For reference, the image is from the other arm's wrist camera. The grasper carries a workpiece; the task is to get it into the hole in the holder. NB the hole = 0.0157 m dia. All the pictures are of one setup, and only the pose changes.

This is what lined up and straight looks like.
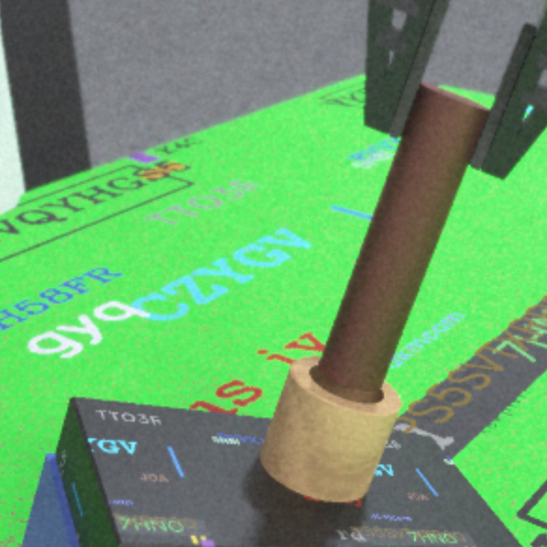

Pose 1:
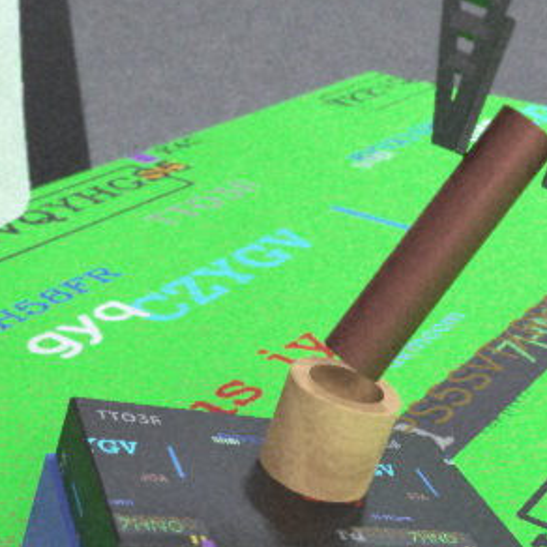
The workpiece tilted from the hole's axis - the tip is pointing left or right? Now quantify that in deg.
17° left

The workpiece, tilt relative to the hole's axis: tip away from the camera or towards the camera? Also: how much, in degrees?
12° towards

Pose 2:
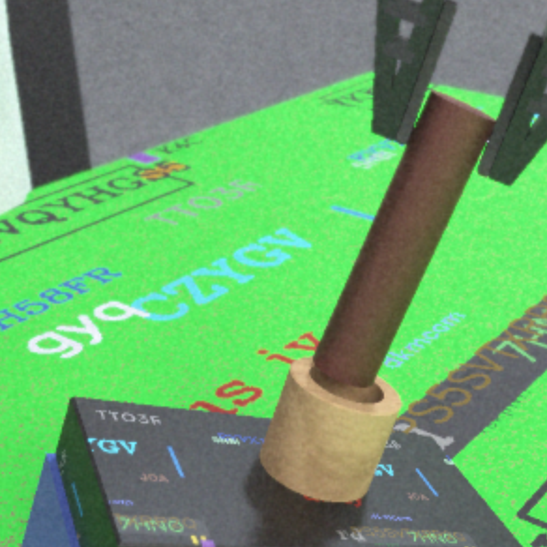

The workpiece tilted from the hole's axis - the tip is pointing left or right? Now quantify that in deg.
4° left

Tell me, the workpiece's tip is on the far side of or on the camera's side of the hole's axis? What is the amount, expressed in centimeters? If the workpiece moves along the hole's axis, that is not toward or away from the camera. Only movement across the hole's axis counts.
0.39 cm to the far side

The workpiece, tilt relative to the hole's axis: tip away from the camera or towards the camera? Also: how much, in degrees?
0°

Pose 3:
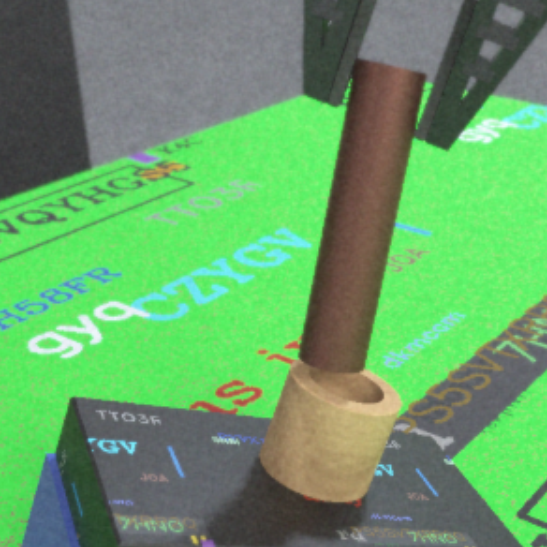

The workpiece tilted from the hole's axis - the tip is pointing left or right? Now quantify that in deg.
8° right

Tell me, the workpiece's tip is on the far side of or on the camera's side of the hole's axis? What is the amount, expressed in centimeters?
0.05 cm to the camera's side

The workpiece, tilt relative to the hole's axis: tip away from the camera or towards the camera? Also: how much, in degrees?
5° towards

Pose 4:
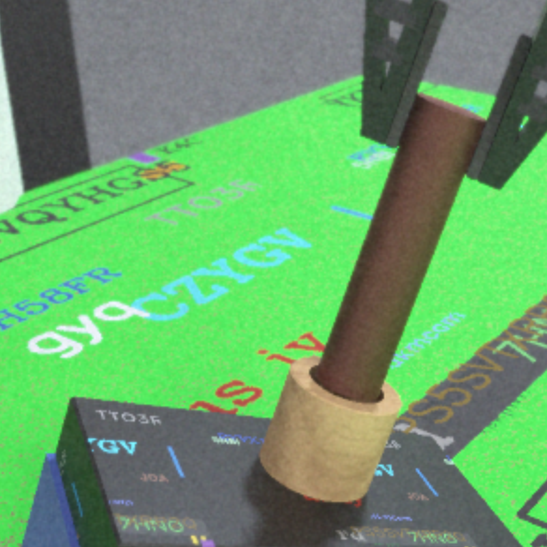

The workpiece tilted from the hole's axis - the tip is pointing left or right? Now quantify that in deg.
0°

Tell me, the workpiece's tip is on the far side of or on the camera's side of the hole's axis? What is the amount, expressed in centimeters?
0.00 cm

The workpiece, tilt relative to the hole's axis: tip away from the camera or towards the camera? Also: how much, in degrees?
0°
